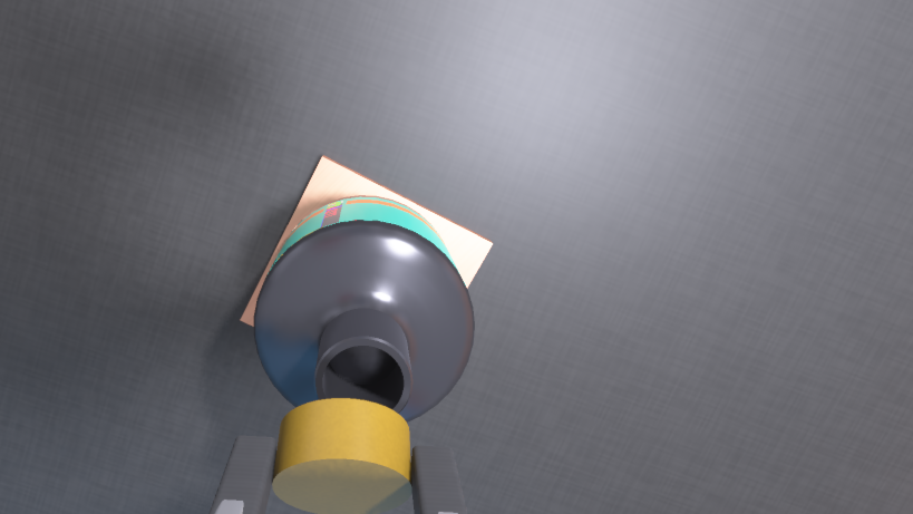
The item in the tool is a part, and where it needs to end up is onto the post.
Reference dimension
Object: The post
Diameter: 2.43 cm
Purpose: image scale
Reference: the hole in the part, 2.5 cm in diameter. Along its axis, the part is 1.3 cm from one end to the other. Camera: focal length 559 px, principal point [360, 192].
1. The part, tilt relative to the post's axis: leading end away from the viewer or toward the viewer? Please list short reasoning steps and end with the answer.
If it were straight, the part would be seen about 34° from end-on
It's seen about 64° from end-on
Its rear end leans 64 - 34 = 30° away from the viewer, so its leading end points toward the viewer
Answer: toward
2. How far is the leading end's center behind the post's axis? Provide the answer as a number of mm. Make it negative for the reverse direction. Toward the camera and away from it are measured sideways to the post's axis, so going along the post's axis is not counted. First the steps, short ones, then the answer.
Leading end at [344, 430], post at [363, 383]
Gap along the axis ≈ 12.6 mm
Pushed straight on, it lands at [346, 399]
Its miss has a component of 16.8 px away from the viewer
Scale that way ≈ 3.76 px/mm
Offset = 16.8 / 3.76 = 4.5 mm
Answer: 4.5
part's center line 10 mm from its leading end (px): [342, 477]
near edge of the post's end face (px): [365, 339]
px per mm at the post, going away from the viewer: 3.8
